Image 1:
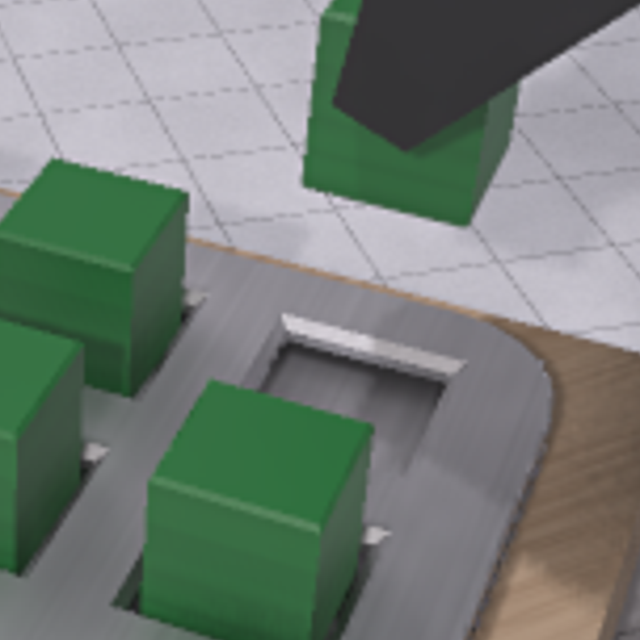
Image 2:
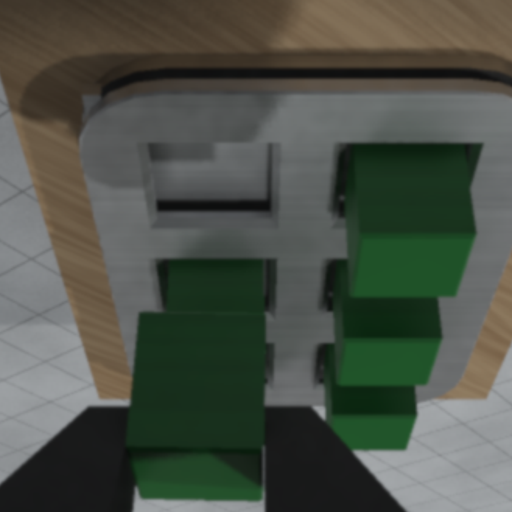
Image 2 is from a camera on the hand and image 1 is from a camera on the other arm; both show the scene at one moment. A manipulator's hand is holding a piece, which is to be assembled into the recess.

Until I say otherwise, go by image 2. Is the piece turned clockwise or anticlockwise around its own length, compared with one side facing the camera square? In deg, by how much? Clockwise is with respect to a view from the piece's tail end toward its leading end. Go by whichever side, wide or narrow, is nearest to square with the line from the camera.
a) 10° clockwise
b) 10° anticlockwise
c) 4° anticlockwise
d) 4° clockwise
c
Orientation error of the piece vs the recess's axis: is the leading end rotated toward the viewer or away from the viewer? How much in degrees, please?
0°
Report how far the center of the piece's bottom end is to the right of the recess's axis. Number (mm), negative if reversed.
-0.3
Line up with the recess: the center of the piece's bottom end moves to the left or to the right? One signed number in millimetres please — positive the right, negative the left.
0.3
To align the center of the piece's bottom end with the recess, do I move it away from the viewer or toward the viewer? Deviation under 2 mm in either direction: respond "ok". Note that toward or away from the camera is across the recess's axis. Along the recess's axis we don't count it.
Away
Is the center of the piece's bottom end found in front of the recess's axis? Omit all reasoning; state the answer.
Yes
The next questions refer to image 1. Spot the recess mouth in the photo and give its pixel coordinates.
(343, 392)
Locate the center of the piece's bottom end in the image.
(406, 170)
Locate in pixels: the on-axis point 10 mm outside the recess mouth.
(351, 327)
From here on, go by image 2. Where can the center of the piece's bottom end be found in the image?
(205, 342)
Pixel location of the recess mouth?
(211, 188)
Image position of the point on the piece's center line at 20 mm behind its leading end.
(198, 461)
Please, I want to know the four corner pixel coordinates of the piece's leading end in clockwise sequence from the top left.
(143, 311), (262, 313), (261, 370), (153, 368)
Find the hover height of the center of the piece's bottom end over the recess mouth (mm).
33.5 mm
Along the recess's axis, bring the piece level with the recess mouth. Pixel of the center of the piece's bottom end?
(210, 173)
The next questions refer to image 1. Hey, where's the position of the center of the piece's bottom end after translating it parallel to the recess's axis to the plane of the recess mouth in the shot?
(376, 401)
